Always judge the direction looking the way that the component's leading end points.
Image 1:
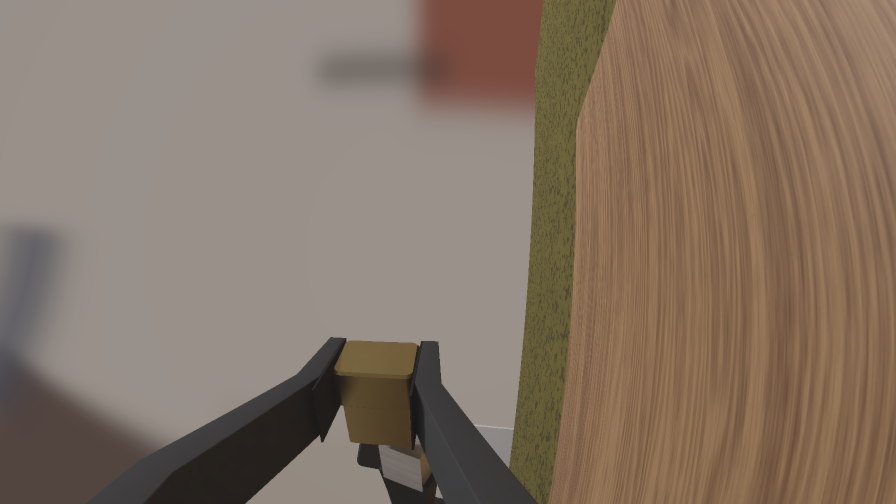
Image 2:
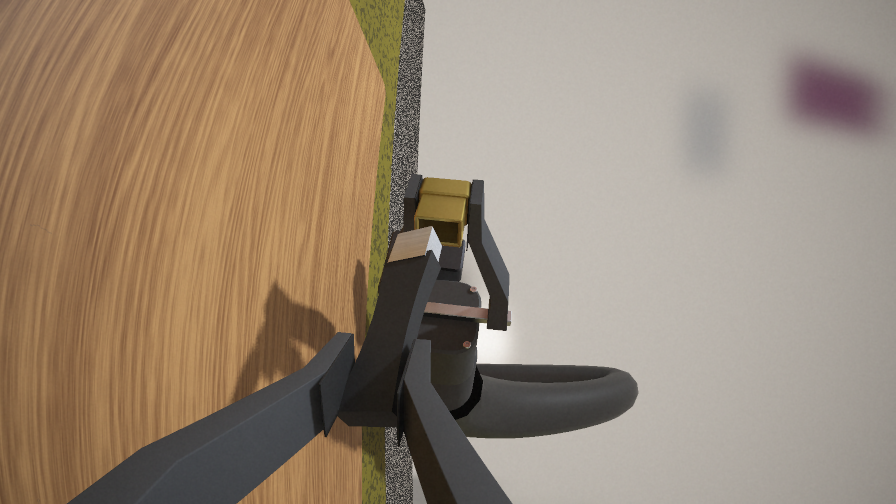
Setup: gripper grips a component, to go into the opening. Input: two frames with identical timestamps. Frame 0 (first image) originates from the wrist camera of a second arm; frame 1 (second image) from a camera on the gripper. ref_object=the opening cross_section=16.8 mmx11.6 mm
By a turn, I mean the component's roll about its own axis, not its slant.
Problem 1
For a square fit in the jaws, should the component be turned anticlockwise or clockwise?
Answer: Clockwise
